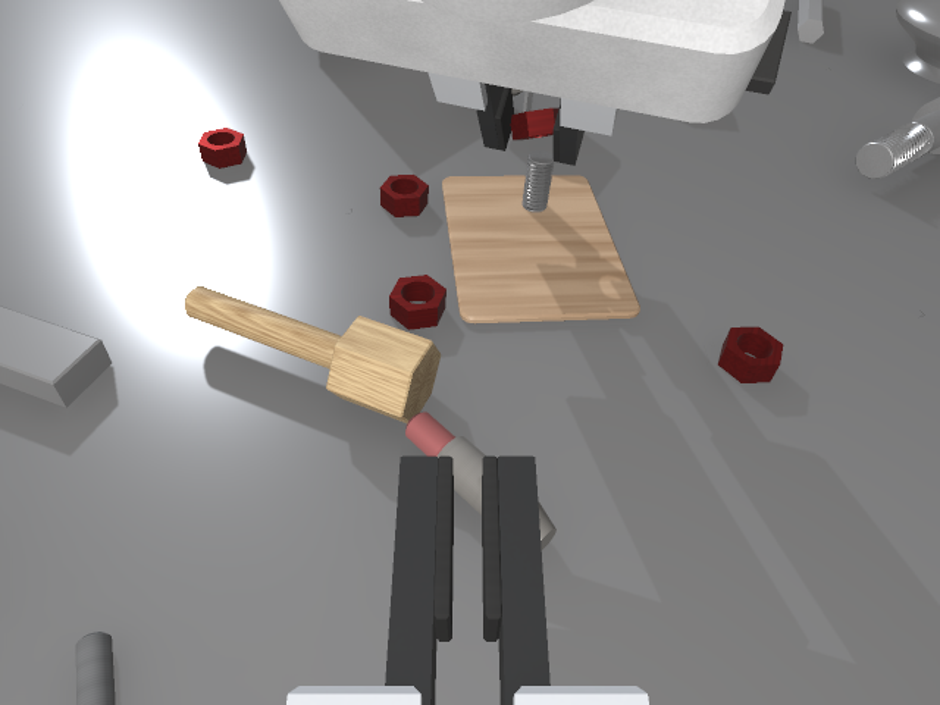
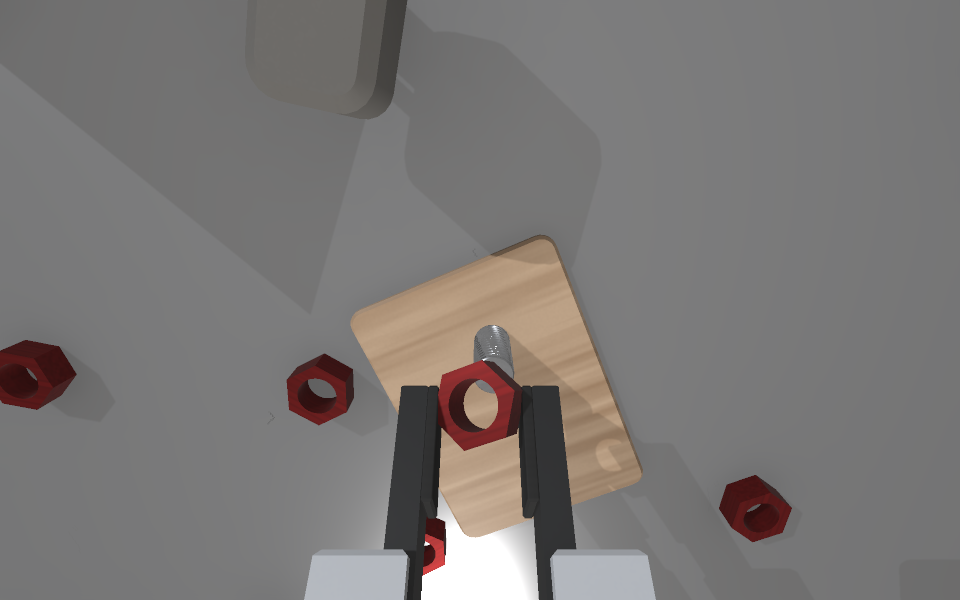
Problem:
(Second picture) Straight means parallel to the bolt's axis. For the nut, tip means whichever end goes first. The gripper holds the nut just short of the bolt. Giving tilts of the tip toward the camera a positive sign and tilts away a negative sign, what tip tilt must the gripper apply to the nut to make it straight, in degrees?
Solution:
+28°
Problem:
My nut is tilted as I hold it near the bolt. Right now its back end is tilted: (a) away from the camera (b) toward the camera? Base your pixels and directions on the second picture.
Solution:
b
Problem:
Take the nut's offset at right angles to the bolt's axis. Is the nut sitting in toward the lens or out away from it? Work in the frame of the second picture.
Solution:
out
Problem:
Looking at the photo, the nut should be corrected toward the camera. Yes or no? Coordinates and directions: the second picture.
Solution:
Yes
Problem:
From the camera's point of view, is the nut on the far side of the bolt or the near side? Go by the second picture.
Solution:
The far side
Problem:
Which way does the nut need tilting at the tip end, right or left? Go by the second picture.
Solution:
Left
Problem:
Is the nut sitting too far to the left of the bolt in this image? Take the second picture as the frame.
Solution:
Yes
